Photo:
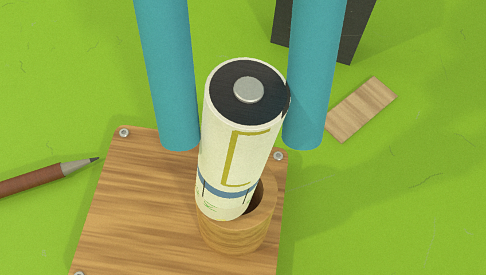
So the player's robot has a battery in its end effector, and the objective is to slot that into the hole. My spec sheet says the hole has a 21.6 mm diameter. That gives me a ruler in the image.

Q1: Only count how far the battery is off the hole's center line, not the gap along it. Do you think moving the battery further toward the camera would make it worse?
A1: Yes
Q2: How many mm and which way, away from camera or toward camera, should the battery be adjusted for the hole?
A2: 4 mm away from the camera.
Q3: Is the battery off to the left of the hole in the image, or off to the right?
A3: It's off to the left.
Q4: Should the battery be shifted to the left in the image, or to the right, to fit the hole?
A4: It should be shifted to the right.
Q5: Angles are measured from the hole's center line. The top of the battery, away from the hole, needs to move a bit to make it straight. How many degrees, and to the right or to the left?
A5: 5° to the left
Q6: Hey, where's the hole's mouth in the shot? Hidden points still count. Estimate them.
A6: [236, 189]
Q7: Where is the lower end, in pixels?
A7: [222, 194]
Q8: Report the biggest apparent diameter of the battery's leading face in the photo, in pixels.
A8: 55 px
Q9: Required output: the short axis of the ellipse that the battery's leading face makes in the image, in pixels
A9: 52 px
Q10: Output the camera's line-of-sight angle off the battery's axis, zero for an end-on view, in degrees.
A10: 21°
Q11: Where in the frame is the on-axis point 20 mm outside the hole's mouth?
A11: [237, 168]
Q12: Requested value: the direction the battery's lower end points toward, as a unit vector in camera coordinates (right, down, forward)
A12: [-0.13, 0.47, 0.87]
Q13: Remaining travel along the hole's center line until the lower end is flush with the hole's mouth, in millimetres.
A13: 5 mm
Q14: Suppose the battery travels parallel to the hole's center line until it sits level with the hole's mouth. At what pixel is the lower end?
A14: [222, 198]
